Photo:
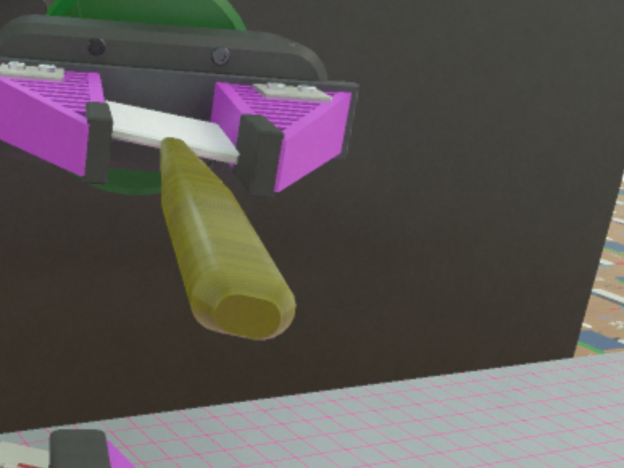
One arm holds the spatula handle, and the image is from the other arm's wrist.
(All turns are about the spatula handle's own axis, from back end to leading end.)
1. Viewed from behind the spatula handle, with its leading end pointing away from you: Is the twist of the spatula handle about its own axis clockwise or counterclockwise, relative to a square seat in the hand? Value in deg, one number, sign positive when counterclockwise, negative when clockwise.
7

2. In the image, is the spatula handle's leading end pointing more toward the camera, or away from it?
toward

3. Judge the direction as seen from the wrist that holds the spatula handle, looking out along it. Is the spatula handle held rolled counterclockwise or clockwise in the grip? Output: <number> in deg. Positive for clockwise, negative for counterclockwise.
-7

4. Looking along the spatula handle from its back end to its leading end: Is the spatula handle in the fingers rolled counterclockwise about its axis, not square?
yes

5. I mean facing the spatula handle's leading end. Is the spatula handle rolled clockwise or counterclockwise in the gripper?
clockwise
